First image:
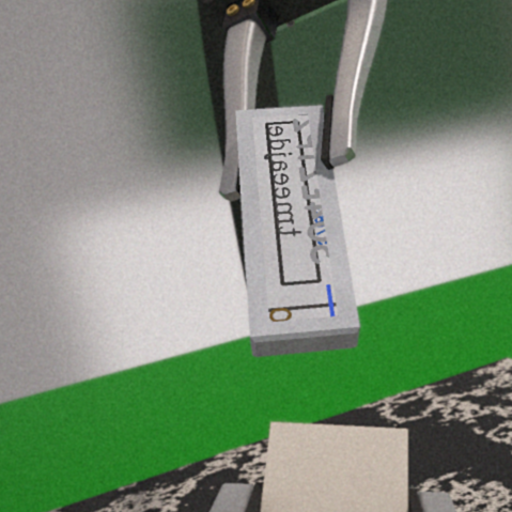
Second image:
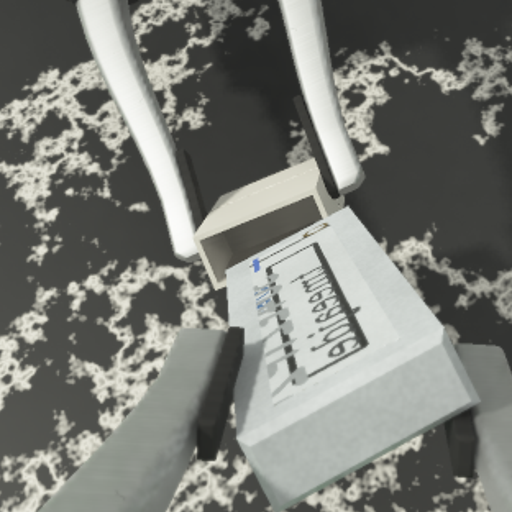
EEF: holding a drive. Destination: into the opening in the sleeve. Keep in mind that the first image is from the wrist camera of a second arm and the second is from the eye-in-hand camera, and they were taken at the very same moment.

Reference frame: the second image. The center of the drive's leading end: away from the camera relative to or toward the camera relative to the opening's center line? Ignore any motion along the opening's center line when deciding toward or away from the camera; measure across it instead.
Toward
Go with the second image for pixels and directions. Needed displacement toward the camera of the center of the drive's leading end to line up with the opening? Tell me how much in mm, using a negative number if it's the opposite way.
-6.1
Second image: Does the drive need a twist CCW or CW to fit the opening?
It needs a 4° twist CW.
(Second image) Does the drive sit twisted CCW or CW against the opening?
It sits twisted 4° CCW.
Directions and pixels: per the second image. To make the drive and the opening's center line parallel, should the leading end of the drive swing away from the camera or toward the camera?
Toward
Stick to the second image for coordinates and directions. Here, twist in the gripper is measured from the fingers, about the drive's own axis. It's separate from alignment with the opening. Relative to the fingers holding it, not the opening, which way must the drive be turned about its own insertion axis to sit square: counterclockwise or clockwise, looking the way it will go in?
Clockwise
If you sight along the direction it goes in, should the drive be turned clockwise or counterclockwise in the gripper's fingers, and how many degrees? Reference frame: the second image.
Clockwise, 29 degrees
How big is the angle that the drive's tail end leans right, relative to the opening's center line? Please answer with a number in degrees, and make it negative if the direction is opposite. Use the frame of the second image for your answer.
8
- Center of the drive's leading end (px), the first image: (305, 345)
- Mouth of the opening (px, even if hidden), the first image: (339, 435)
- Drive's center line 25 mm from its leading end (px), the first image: (296, 269)
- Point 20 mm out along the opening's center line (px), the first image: (343, 361)
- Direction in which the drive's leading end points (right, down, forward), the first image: [0.12, 0.84, -0.54]
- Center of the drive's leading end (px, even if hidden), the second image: (298, 258)
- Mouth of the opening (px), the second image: (265, 239)
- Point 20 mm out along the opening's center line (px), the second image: (254, 265)
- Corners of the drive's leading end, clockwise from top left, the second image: (233, 271), (344, 212), (362, 246), (251, 305)
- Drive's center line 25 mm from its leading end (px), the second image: (310, 289)
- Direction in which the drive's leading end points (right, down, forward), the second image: [-0.10, -0.01, 1.00]
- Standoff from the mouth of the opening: 24.9 mm
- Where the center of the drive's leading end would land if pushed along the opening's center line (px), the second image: (306, 227)
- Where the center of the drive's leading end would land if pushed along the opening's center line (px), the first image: (297, 434)
